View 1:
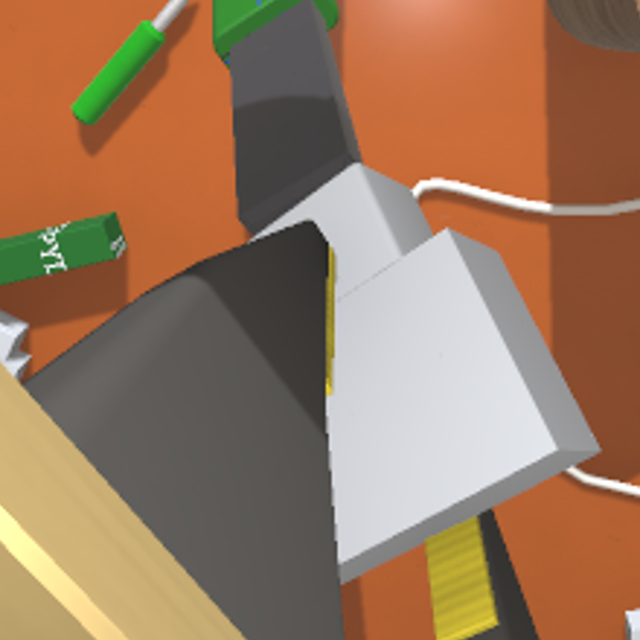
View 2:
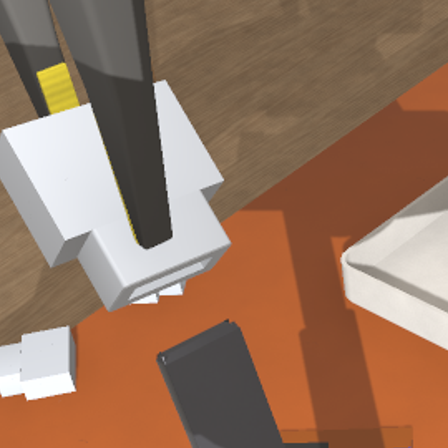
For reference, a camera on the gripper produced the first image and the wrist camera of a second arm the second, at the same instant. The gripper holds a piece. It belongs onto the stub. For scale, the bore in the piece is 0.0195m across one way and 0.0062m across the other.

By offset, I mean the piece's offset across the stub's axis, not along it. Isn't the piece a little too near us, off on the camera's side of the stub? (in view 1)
Yes
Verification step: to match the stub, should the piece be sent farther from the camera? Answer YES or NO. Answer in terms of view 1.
YES
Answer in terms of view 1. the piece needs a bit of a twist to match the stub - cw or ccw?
cw
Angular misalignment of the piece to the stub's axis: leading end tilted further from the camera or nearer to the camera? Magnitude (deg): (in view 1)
nearer, 27°
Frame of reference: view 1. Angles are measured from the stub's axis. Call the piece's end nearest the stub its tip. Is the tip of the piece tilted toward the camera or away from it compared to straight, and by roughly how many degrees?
Toward the camera, 27°
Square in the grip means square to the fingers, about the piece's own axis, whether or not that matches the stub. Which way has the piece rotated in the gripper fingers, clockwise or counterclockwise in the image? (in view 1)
Counterclockwise
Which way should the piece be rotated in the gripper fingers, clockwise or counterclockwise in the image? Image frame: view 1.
Clockwise
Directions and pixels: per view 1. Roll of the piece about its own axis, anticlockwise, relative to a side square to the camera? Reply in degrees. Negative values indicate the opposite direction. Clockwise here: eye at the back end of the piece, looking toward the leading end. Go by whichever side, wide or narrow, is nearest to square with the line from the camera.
27
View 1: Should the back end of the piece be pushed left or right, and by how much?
Left, 12°
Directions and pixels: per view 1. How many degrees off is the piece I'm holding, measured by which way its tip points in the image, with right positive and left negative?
-12°
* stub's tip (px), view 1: (303, 204)
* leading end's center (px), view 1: (303, 234)
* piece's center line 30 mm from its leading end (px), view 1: (394, 452)
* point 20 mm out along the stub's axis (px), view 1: (316, 288)
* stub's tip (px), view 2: (195, 337)
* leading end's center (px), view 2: (170, 278)
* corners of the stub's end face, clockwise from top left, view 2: (155, 353), (226, 317), (236, 321), (163, 358)
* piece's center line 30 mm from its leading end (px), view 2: (101, 157)
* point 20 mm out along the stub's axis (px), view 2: (163, 254)
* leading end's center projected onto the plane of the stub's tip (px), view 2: (197, 346)
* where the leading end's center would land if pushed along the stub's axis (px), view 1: (293, 169)
